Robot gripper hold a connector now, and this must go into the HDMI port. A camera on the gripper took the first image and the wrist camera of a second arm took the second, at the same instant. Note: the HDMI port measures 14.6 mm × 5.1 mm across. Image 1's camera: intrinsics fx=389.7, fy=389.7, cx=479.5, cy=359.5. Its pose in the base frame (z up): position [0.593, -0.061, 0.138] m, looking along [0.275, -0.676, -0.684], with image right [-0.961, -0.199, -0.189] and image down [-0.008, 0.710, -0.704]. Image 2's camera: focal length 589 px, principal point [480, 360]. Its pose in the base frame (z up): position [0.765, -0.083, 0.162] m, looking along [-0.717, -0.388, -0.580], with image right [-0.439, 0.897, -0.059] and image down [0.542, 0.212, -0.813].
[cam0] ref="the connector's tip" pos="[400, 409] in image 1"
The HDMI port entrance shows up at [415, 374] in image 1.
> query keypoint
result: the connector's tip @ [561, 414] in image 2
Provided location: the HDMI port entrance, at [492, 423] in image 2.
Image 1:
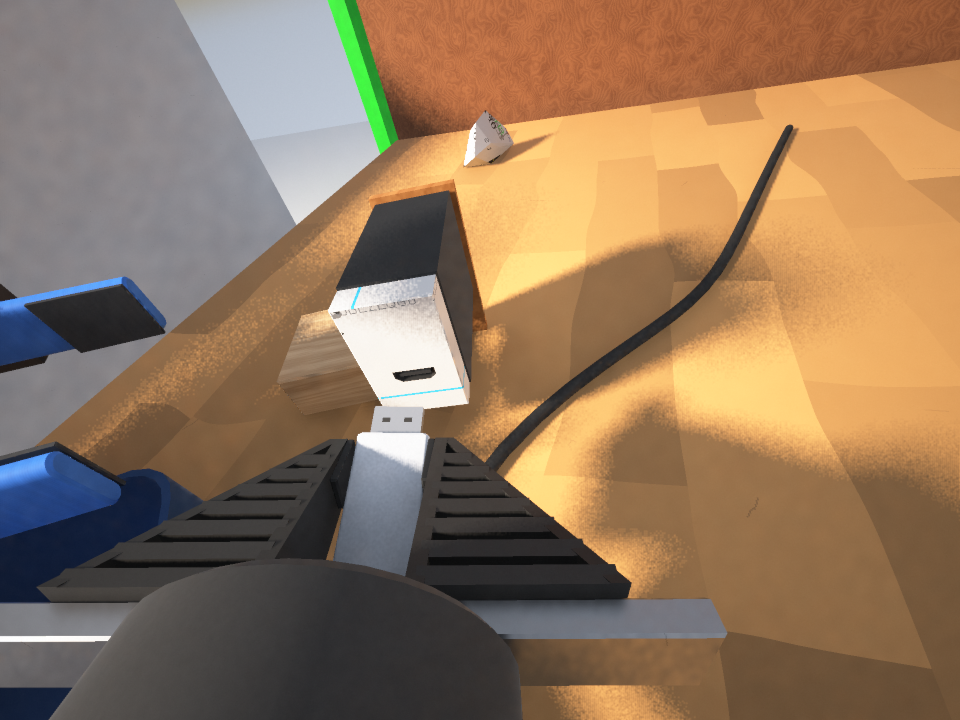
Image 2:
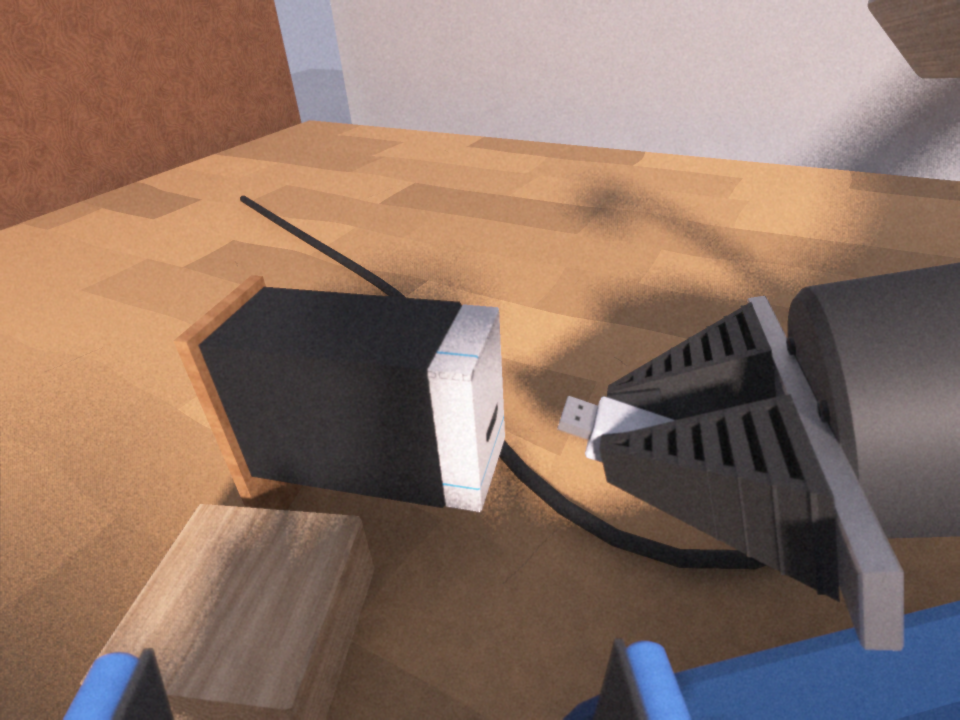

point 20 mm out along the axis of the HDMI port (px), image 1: [407, 422]
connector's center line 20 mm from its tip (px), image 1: [390, 478]
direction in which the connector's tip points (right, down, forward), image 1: [0.02, -0.85, 0.53]
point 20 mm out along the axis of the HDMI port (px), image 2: [560, 432]
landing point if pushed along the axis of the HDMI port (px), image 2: [491, 405]
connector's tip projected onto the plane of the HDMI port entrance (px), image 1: [409, 361]
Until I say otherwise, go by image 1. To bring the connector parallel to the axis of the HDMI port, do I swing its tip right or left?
right
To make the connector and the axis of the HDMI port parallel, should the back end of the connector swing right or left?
left
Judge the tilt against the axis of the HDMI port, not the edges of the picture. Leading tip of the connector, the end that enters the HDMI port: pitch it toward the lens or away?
Away
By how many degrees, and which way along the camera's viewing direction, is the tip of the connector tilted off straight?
13° toward the camera
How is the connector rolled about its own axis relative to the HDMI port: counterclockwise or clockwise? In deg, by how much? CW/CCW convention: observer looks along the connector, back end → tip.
clockwise, 10°
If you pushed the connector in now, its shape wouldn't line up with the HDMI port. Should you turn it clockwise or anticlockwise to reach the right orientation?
Turn it anticlockwise.
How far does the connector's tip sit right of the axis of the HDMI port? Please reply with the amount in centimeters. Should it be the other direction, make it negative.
-0.3
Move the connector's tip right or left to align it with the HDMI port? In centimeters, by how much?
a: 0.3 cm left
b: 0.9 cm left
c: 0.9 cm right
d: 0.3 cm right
d
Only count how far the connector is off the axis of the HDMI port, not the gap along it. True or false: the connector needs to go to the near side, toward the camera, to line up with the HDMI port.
False
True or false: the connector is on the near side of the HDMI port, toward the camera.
True
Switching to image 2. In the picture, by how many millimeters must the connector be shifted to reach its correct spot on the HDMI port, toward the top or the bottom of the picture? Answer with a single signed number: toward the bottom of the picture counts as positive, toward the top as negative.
+5 mm
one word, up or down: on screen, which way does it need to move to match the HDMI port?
down
